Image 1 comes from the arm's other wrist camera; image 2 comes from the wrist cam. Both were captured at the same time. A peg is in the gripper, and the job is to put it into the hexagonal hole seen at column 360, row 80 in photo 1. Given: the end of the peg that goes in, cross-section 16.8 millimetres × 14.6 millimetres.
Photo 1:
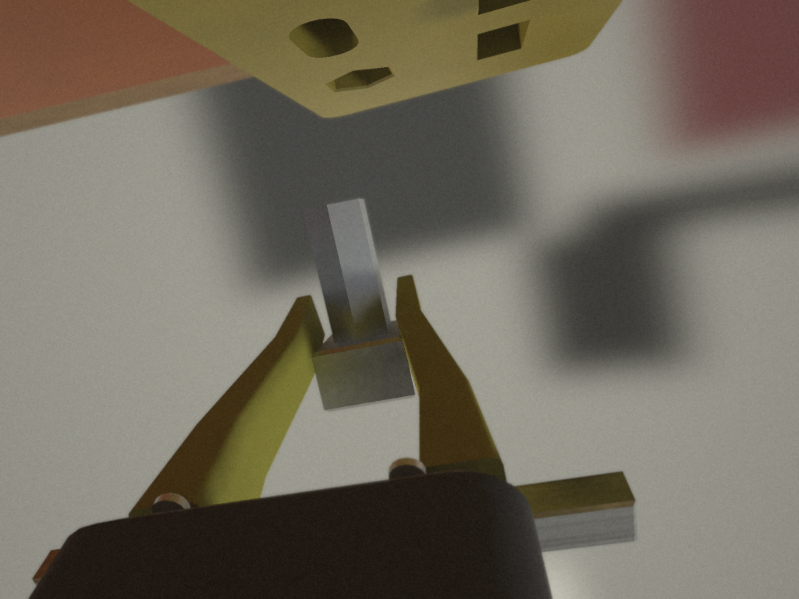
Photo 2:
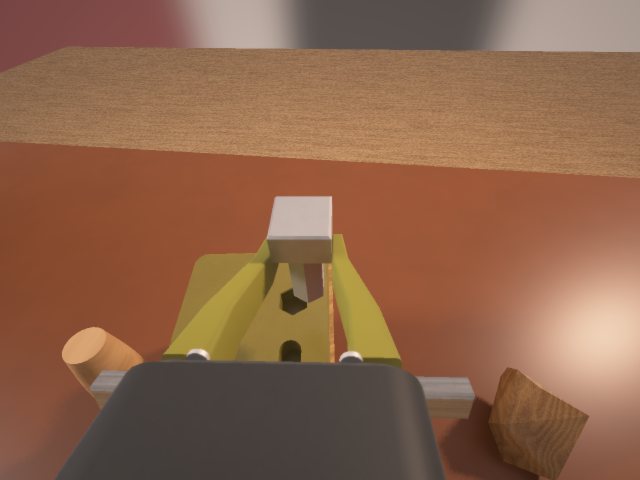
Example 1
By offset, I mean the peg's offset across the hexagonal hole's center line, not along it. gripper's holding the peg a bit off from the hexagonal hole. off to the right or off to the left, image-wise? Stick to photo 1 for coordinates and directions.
to the left

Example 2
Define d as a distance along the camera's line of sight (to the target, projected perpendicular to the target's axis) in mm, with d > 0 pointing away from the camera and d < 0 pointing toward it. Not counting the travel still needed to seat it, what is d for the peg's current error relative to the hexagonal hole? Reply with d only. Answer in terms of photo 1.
-9.5

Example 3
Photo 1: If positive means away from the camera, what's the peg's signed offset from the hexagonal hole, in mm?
-9.5 mm
